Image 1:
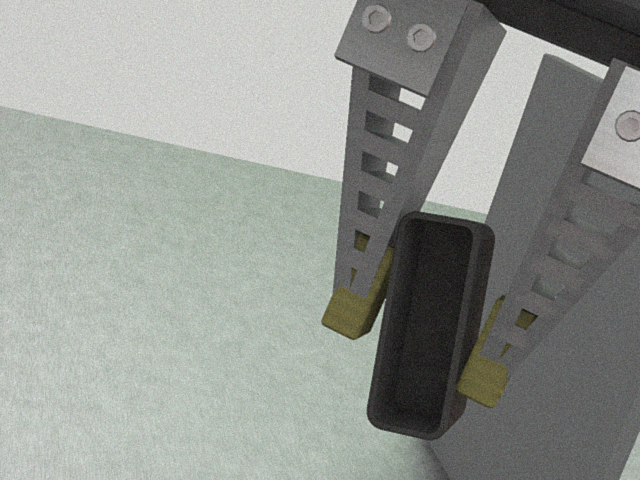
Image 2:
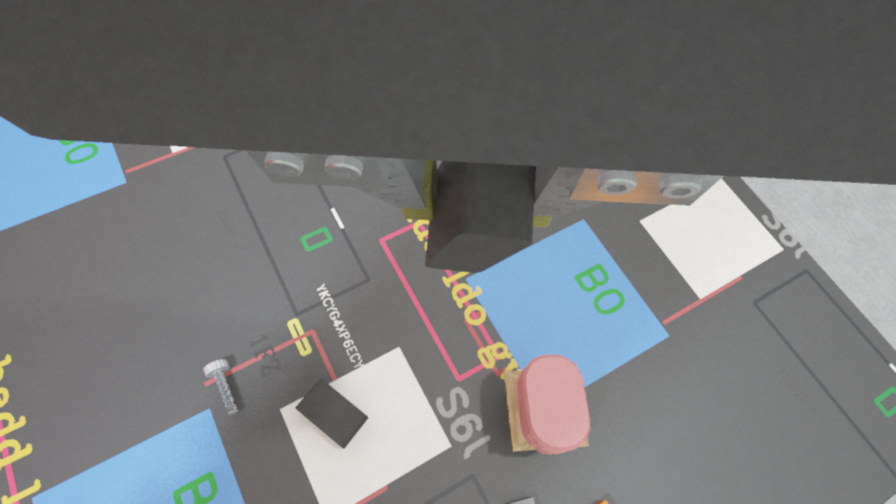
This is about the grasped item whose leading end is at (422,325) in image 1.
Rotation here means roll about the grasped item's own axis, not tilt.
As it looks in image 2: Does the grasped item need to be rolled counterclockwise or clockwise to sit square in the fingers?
Counterclockwise
